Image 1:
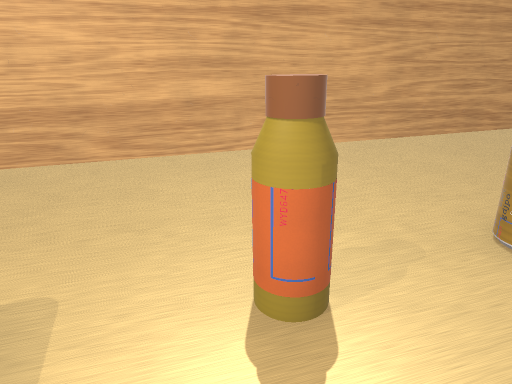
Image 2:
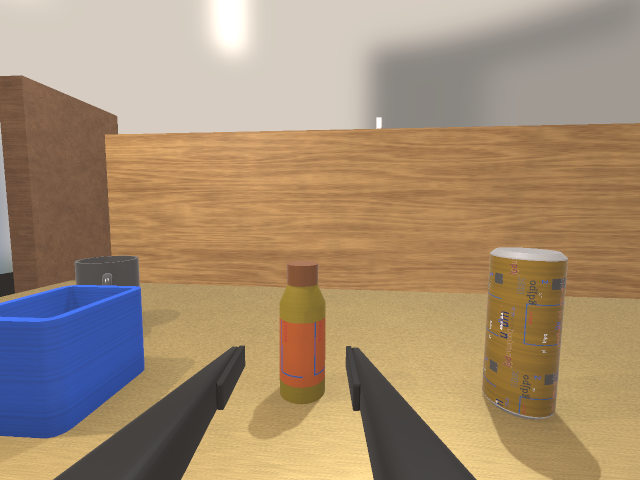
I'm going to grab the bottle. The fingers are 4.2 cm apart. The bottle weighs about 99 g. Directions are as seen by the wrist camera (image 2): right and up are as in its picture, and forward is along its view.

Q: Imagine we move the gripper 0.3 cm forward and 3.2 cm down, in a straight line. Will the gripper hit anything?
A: No

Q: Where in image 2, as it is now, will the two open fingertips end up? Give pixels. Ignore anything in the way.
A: (246, 427) and (344, 428)

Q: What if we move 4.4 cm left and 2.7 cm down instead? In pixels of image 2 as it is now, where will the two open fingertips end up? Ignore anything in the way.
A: (140, 418) and (240, 419)
